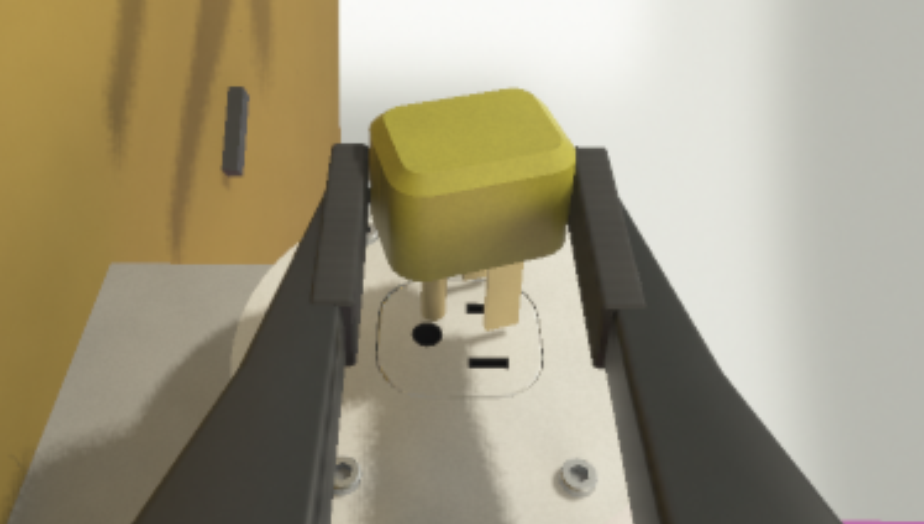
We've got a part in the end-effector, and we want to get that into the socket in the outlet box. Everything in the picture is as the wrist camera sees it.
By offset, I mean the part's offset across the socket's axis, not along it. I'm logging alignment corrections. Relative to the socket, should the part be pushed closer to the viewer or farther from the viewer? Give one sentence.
It should be pushed closer to the viewer.

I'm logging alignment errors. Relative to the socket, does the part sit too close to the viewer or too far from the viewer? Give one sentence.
It sits too far from the viewer.

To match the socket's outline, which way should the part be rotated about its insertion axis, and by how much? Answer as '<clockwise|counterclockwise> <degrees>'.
clockwise 17

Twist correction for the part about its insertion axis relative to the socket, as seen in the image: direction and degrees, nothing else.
clockwise 17°
